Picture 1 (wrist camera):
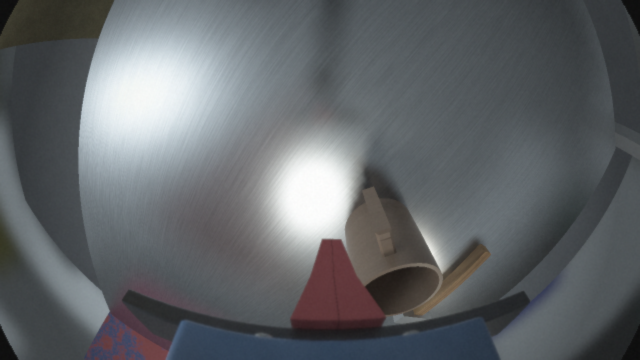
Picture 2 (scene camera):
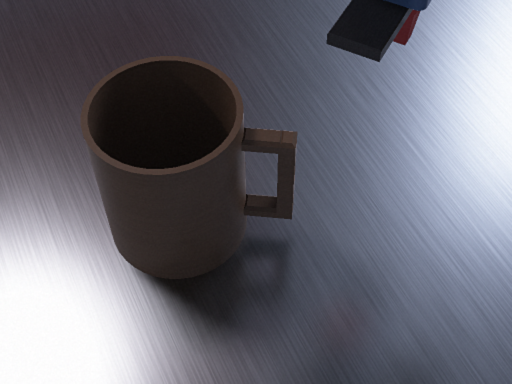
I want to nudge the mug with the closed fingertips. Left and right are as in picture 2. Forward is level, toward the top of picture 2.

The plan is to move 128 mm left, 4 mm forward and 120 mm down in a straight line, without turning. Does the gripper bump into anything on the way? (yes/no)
yes
